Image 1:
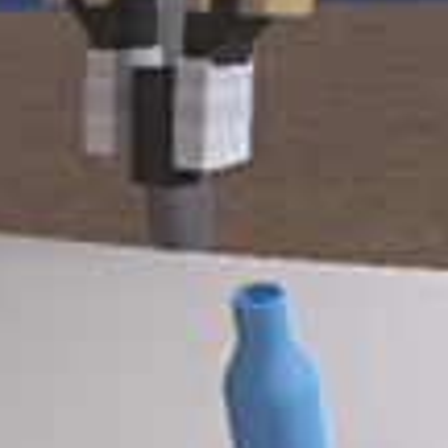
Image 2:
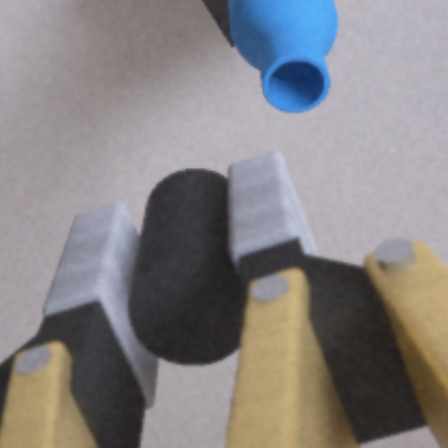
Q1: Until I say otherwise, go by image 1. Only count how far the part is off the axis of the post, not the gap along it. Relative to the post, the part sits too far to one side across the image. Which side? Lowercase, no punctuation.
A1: left
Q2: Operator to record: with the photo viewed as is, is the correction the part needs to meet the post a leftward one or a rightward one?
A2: Rightward
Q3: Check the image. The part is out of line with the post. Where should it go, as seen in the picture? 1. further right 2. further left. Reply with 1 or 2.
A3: 1
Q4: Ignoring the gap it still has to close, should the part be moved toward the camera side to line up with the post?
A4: Yes
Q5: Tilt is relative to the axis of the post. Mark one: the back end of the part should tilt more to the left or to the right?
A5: left
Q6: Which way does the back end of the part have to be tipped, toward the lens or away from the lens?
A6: Toward the lens
